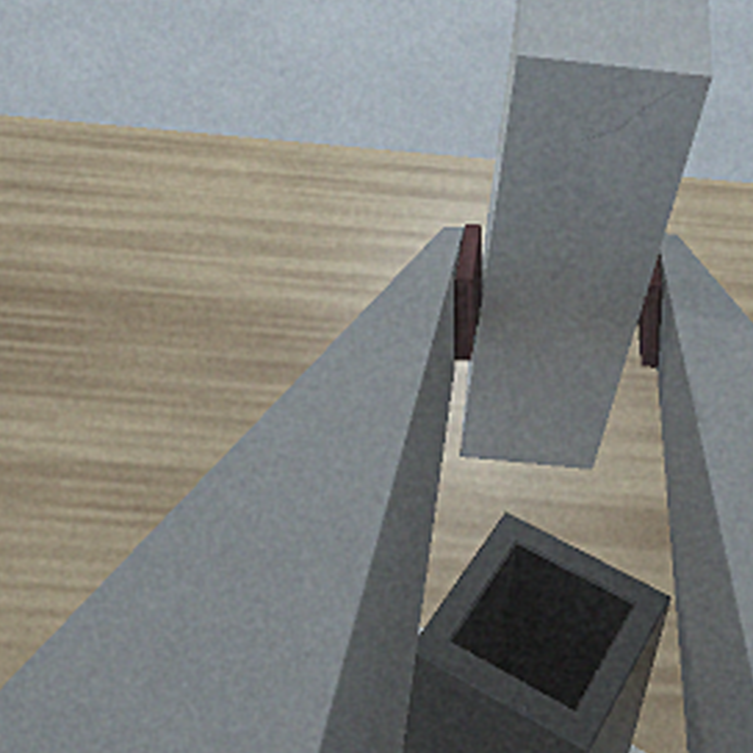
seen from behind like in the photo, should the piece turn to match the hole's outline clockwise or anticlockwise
clockwise

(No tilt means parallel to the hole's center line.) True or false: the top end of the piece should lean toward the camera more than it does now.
False

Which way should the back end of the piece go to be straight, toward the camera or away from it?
Away from the camera, by 15°.

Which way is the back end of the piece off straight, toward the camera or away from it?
Toward the camera, by 15°.

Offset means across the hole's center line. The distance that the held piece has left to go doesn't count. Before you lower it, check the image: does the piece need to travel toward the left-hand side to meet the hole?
No

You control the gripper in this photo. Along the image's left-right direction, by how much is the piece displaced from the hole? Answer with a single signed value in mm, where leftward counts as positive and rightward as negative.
+6.7 mm

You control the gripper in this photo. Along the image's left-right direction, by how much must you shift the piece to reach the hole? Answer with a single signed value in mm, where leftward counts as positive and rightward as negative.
-6.7 mm

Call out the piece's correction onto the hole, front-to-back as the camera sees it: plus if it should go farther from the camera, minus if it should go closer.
-7.7 mm

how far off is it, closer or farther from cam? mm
farther, 7.7 mm

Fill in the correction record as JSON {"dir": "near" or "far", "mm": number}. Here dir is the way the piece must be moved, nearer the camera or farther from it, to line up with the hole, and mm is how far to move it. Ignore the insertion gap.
{"dir": "near", "mm": 7.7}
